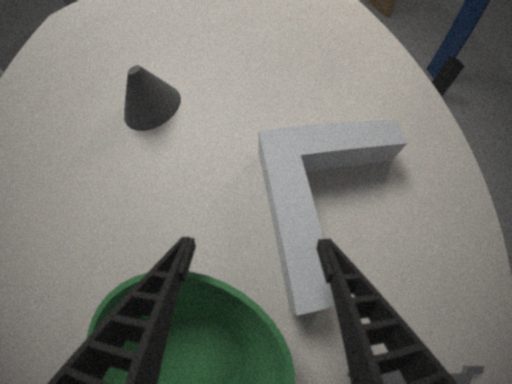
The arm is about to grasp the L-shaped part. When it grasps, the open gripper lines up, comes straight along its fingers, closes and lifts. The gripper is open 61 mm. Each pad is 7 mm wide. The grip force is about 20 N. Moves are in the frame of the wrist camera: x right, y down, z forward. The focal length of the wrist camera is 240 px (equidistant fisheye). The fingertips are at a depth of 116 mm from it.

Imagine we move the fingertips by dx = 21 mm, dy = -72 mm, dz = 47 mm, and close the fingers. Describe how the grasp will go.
The fingers miss it, and close on air.

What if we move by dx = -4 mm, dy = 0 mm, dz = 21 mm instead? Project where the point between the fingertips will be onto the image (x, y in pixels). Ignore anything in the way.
[249, 236]

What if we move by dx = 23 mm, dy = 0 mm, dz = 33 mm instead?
[292, 232]

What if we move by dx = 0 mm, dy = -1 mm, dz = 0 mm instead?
[256, 241]

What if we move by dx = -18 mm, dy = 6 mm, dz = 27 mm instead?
[226, 244]

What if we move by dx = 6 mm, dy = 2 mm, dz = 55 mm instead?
[264, 230]

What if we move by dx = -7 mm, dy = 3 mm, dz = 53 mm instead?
[247, 231]

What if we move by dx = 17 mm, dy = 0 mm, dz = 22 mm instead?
[284, 235]

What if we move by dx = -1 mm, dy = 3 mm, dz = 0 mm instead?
[253, 248]
